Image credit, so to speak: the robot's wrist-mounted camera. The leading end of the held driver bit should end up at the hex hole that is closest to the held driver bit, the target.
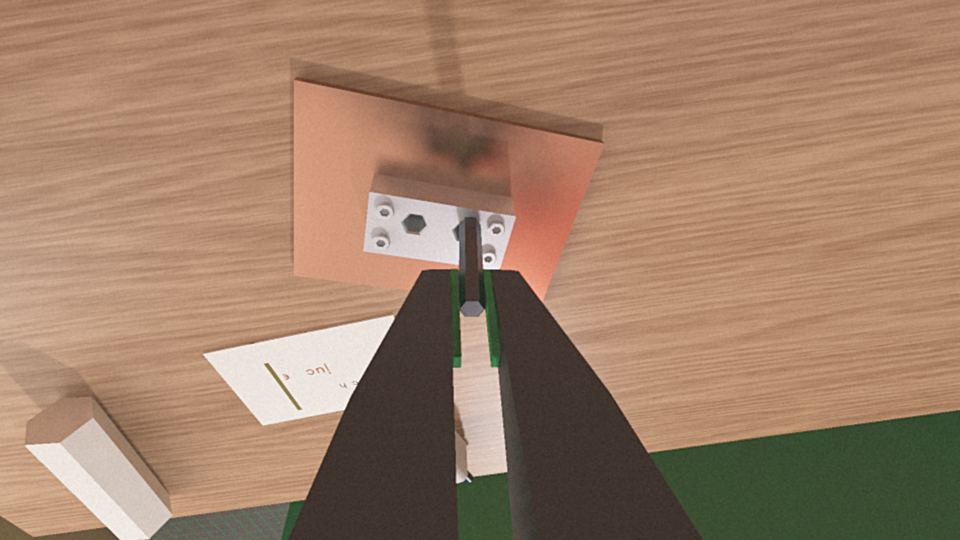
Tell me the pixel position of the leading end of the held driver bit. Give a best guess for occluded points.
[470, 224]
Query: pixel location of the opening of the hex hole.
[465, 232]
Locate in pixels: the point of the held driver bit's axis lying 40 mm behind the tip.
[471, 303]
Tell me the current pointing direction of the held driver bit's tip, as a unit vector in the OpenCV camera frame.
[-0.04, -0.61, 0.79]
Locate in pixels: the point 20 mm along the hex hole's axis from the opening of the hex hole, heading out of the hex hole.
[467, 267]
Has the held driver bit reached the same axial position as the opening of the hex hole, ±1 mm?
Yes
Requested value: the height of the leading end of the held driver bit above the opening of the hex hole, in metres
0.0003 m
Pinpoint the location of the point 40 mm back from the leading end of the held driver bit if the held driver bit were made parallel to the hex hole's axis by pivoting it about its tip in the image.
[476, 303]
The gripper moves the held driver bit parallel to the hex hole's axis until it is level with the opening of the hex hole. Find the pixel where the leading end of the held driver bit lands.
[470, 224]
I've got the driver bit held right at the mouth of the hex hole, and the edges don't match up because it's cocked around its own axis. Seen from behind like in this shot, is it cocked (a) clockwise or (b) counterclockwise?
b
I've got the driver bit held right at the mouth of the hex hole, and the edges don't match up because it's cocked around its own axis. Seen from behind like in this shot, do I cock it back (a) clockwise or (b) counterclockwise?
a
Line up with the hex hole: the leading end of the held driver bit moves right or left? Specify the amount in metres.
Left, 0.0018 m
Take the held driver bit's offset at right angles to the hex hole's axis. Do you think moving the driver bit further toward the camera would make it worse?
Yes
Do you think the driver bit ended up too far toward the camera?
Yes
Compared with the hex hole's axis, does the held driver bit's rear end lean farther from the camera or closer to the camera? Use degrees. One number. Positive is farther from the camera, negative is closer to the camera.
0
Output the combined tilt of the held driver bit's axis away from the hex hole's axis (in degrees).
2 degrees
